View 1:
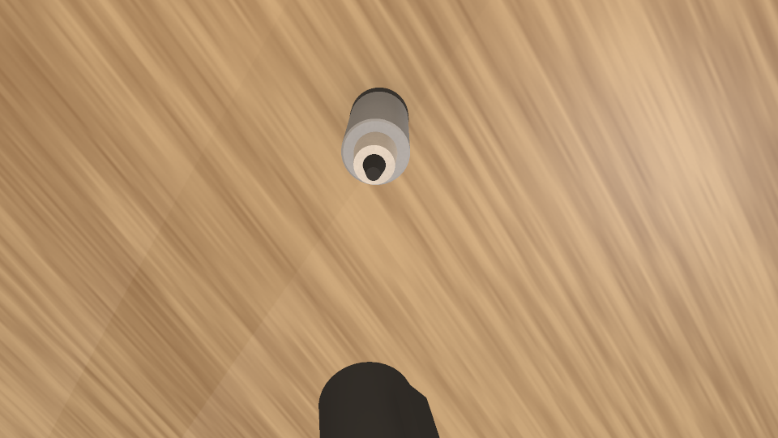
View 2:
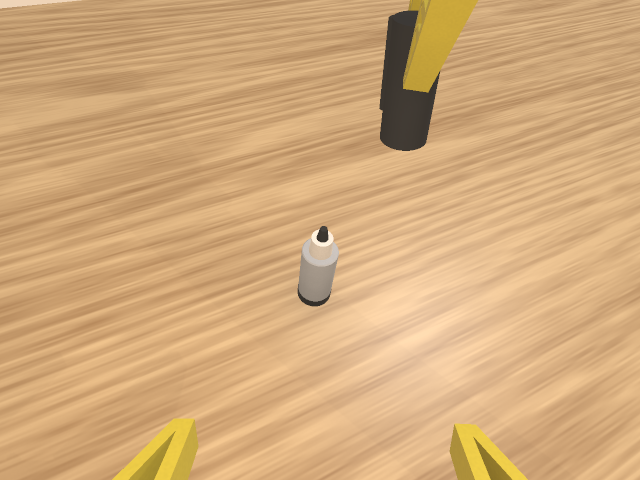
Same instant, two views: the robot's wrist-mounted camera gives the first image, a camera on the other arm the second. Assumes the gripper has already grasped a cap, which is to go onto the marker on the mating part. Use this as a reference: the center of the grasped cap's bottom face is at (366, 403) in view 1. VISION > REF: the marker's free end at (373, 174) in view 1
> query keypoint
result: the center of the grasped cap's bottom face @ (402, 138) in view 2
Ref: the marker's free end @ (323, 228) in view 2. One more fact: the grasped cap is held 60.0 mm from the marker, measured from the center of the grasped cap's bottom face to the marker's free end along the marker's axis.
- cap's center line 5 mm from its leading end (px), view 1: (368, 419)
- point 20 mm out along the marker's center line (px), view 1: (370, 202)
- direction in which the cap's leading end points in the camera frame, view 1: [-0.12, -0.29, 0.95]
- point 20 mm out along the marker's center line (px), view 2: (328, 201)
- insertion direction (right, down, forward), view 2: [-0.09, 0.61, 0.79]
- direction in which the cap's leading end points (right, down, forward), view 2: [0.00, 0.72, 0.69]
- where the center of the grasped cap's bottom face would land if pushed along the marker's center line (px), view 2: (373, 234)
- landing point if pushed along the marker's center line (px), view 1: (376, 259)
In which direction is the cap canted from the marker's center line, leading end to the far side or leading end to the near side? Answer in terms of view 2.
near side
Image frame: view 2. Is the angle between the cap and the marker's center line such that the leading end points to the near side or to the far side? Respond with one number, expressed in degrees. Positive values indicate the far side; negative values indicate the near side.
-7
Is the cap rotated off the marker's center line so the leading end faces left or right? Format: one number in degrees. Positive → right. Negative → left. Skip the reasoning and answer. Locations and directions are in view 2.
7
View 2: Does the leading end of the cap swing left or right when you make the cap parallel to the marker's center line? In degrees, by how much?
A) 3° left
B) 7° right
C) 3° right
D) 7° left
D
